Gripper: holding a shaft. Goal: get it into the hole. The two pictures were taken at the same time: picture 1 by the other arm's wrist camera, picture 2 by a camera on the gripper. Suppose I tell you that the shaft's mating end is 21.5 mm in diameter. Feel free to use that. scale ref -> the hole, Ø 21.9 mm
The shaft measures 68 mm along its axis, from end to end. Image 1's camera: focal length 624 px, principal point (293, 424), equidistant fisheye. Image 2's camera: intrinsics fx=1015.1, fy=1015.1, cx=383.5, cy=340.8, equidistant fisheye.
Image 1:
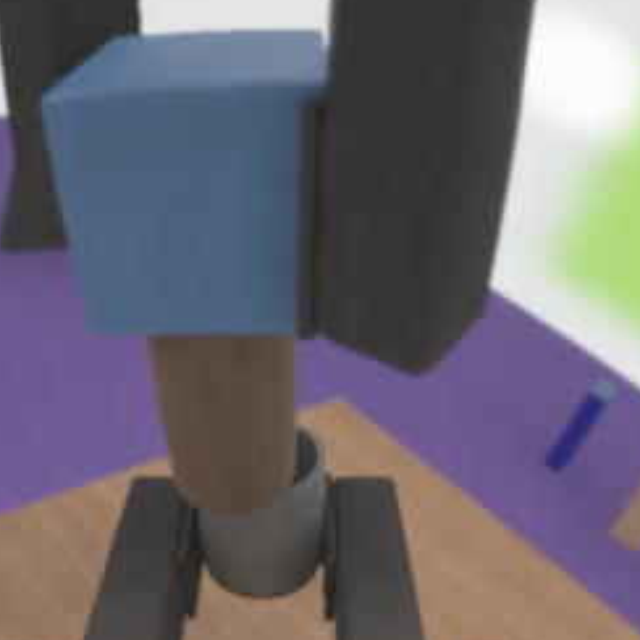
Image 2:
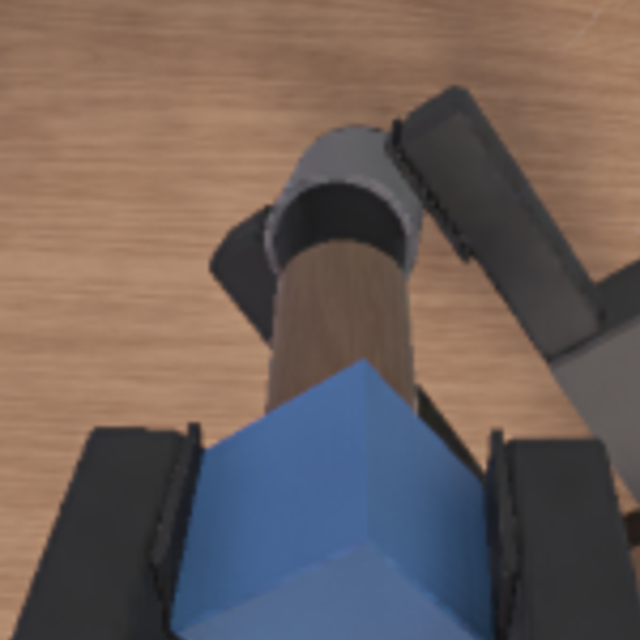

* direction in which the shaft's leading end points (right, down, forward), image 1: [-0.01, 0.69, 0.73]
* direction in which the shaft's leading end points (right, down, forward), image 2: [-0.03, -0.61, 0.79]
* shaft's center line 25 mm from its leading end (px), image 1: (223, 354)
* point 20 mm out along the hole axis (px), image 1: (255, 359)
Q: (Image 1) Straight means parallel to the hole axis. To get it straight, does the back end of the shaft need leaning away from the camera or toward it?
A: Away from the camera
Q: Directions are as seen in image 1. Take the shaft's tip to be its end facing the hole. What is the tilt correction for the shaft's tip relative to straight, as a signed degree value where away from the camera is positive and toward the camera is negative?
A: -12°
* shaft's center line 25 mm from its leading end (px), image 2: (341, 398)
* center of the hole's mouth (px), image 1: (258, 455)
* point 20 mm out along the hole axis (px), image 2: (321, 300)
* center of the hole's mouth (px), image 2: (340, 245)
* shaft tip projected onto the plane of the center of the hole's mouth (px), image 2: (344, 289)
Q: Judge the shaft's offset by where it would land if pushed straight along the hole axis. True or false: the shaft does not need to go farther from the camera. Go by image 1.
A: False
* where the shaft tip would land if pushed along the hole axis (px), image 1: (234, 478)
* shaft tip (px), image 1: (233, 465)
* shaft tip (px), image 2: (342, 296)
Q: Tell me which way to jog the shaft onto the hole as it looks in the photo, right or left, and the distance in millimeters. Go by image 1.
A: Right, 5 millimeters
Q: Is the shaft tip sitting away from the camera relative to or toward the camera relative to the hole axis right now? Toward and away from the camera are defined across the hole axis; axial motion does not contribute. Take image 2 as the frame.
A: away
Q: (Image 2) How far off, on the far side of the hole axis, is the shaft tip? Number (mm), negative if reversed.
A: 7
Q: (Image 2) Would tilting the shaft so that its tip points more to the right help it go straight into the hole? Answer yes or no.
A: yes
